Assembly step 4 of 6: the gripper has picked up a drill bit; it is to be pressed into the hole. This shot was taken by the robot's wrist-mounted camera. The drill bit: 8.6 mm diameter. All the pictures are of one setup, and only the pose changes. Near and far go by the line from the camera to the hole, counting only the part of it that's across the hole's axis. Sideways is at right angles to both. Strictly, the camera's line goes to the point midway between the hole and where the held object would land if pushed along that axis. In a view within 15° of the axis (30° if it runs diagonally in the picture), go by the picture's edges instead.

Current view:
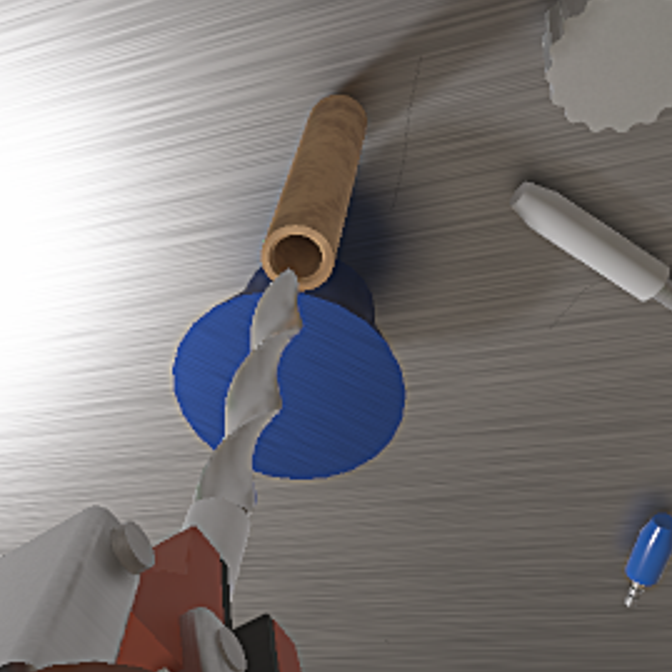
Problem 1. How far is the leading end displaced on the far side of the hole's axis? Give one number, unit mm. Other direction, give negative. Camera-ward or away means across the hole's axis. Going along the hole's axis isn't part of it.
0.0
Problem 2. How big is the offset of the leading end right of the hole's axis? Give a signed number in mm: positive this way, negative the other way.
0.0

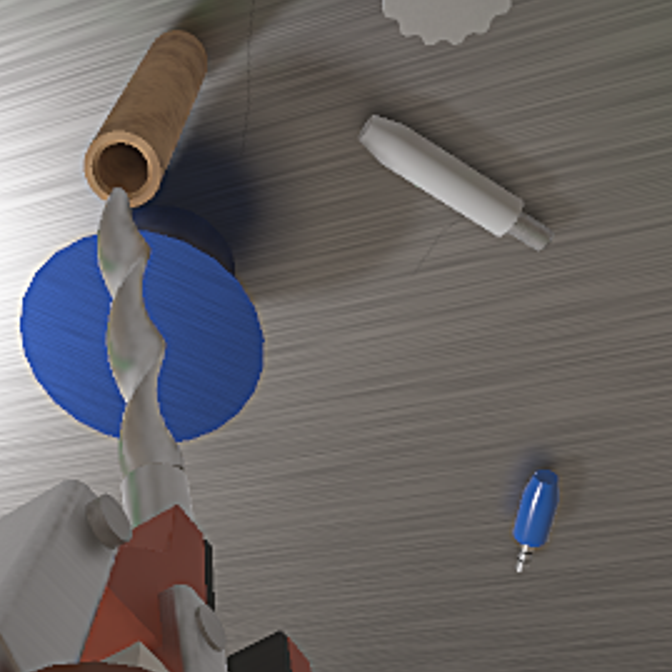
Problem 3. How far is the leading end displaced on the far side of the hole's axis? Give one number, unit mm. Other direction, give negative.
1.7
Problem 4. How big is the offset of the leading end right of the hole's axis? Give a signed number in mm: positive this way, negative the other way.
2.4

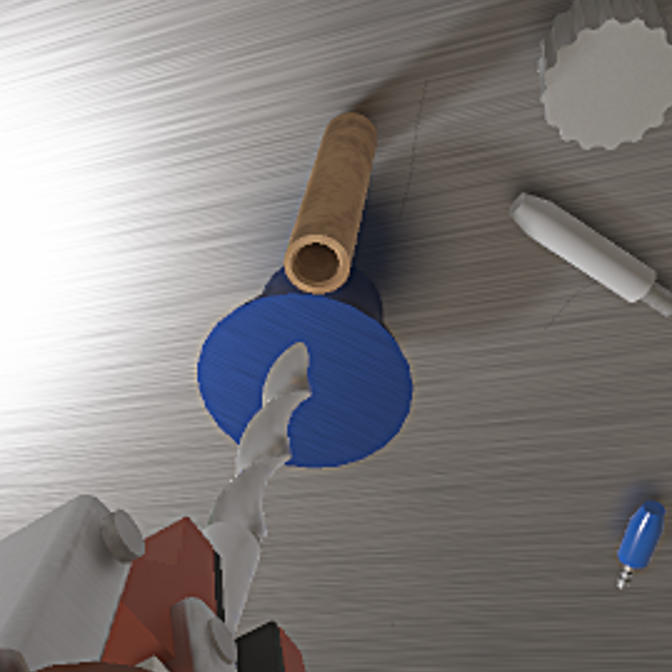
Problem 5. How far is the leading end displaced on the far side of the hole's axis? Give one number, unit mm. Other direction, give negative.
3.5
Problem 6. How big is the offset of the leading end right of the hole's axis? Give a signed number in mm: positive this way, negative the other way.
1.4

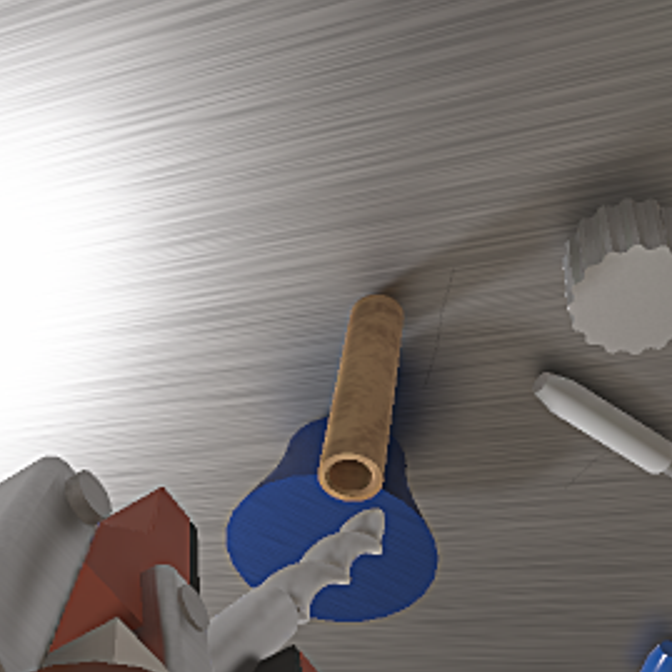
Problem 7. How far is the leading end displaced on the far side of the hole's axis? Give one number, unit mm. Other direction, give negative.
-3.4
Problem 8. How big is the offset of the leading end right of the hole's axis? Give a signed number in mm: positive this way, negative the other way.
6.2

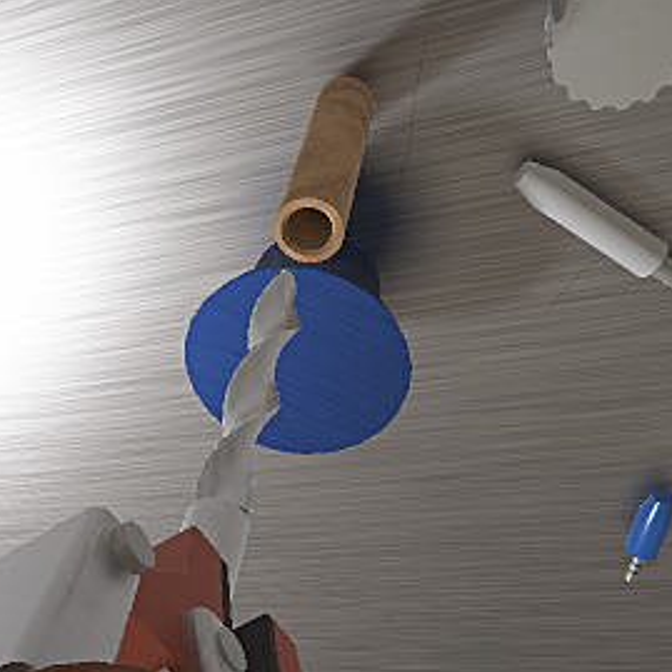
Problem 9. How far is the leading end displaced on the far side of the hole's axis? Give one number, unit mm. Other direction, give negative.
1.0
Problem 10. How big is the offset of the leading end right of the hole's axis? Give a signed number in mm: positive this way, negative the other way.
-1.0

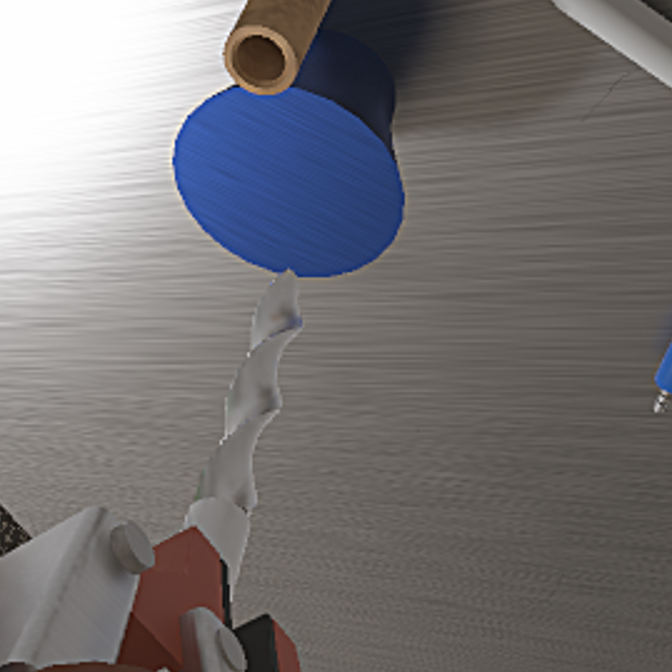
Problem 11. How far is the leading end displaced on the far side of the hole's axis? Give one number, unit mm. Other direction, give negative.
16.3
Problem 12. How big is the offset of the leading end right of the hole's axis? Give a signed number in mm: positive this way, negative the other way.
21.0

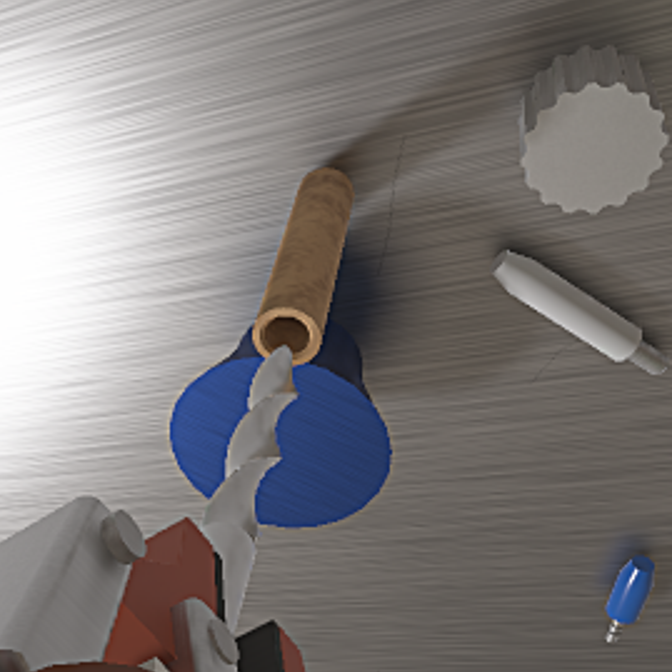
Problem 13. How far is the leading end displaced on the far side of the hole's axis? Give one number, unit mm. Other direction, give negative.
-1.5
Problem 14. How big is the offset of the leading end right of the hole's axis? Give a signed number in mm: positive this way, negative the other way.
0.7

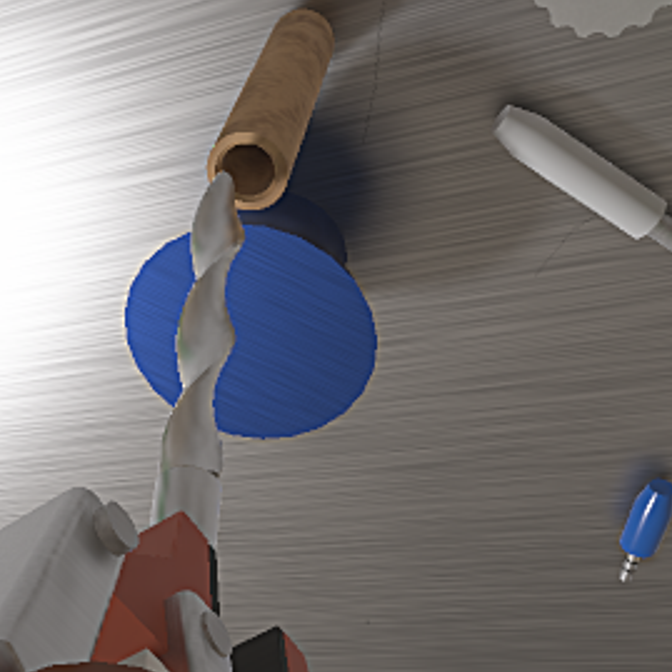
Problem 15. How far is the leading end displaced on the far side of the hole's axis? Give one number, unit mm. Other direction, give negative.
3.1
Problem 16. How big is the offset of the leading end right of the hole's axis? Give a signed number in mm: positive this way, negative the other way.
-2.1
